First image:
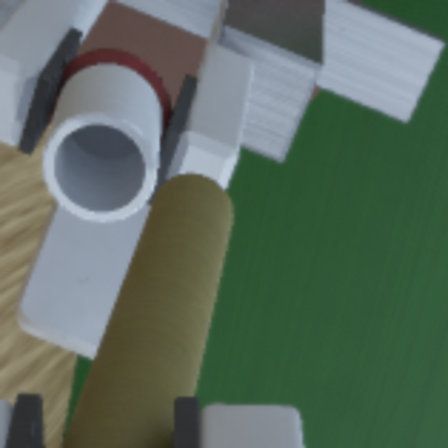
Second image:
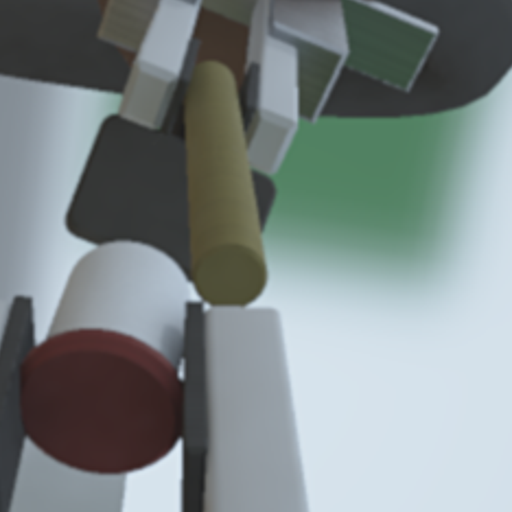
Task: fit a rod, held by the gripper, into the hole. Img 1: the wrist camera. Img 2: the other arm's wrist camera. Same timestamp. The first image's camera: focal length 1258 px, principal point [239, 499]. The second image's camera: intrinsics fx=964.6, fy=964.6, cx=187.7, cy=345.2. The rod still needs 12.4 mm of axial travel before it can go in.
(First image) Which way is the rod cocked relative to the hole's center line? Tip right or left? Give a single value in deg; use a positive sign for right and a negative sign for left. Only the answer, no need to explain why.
+6

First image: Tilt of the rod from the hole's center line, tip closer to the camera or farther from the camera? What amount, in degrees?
2 degrees farther

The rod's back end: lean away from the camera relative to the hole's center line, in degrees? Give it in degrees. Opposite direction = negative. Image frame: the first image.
-2
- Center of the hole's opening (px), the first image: [99, 169]
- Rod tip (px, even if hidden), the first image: [193, 211]
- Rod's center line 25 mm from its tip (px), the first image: [168, 293]
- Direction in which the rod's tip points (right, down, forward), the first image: [0.08, -0.56, 0.83]
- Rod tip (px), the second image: [230, 279]
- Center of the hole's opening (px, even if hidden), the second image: [128, 295]
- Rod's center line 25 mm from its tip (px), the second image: [221, 200]
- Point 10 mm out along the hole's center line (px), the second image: [139, 257]
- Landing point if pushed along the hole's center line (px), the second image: [225, 329]
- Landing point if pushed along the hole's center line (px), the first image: [194, 174]

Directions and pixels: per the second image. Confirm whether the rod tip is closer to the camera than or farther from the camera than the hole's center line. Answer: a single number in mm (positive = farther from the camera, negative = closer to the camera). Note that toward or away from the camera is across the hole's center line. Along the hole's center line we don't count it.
+2.3

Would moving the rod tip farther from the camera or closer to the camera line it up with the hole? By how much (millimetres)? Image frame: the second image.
2.3 mm closer

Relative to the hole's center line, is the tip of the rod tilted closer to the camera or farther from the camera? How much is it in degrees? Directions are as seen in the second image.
1 degree closer

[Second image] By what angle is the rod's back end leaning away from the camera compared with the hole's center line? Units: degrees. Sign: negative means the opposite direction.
+1
